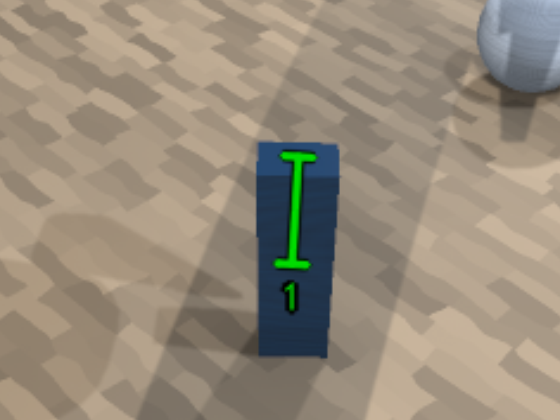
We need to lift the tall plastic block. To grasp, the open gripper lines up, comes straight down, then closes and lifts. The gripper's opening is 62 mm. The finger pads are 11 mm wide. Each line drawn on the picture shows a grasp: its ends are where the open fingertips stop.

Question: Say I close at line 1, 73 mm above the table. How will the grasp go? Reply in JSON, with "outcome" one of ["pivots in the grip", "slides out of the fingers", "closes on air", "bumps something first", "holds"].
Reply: {"outcome": "holds"}
